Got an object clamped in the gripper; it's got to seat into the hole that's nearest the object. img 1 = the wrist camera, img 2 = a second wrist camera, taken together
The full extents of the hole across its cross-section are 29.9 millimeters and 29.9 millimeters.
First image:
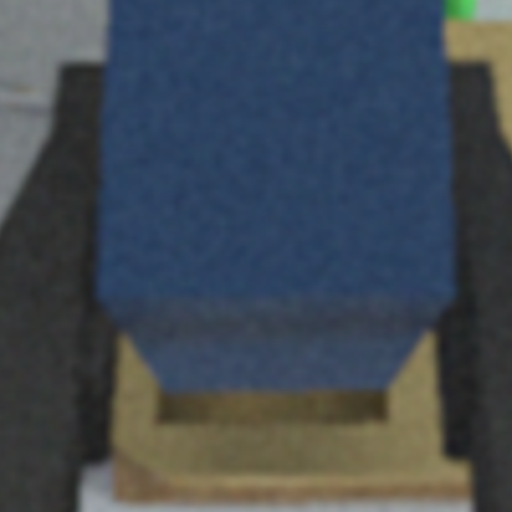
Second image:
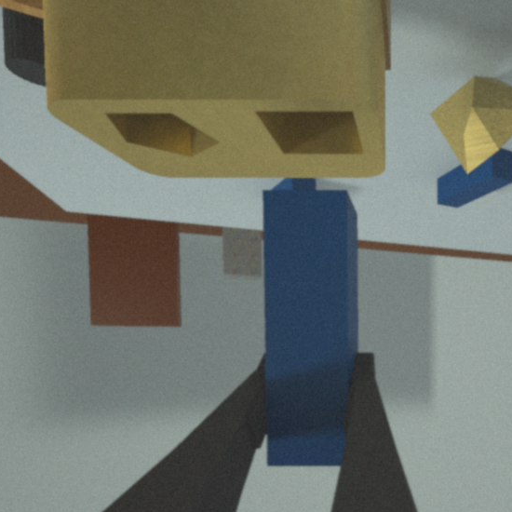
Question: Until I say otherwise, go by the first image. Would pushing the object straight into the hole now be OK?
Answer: Yes. It's lined up and straight, so guide it straight in.
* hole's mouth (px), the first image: (272, 305)
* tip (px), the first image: (276, 276)
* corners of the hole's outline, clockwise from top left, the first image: (159, 191), (384, 189), (389, 423), (154, 426)
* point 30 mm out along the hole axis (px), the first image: (271, 274)
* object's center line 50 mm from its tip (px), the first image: (276, 204)
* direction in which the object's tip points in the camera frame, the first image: [-0.04, 0.34, 0.94]
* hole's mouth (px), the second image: (315, 135)
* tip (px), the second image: (314, 203)
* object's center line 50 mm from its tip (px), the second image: (315, 348)
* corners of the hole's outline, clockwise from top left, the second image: (254, 111), (353, 111), (364, 154), (284, 154)
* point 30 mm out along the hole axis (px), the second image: (315, 224)
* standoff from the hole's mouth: 23 mm
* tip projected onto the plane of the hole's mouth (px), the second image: (313, 136)
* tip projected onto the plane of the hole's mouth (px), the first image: (276, 299)

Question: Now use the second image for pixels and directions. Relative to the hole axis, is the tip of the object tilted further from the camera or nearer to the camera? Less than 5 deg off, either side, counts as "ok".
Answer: ok
